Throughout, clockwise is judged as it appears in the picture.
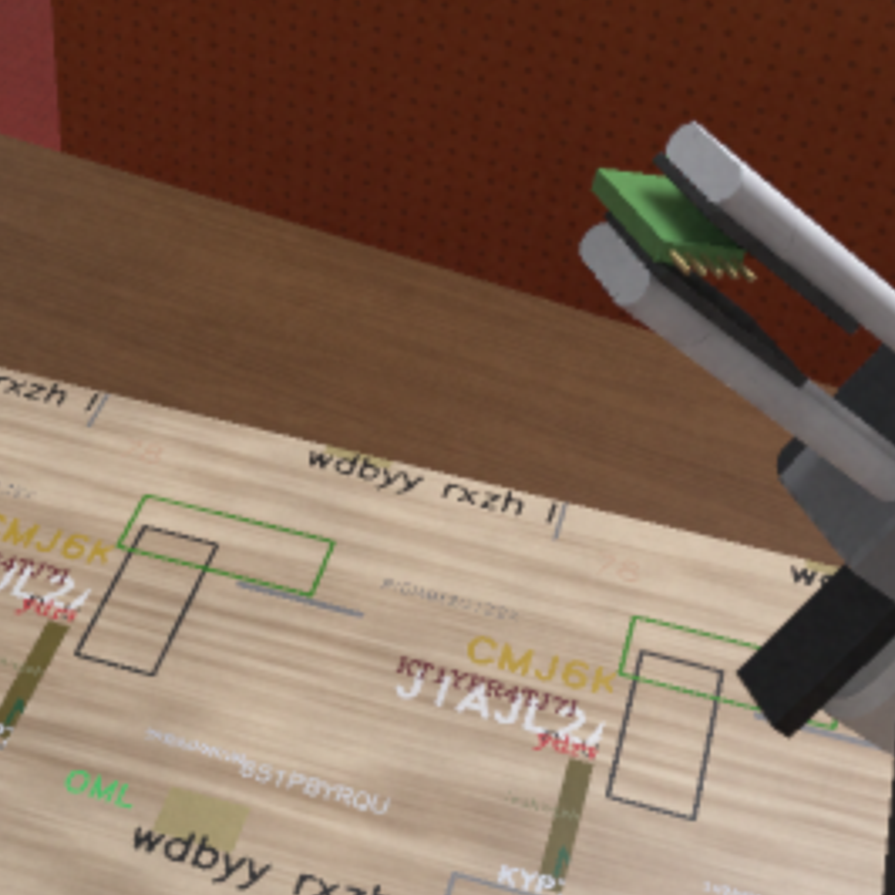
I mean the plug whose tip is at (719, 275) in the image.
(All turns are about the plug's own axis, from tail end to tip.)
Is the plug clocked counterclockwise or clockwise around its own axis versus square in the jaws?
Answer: counterclockwise
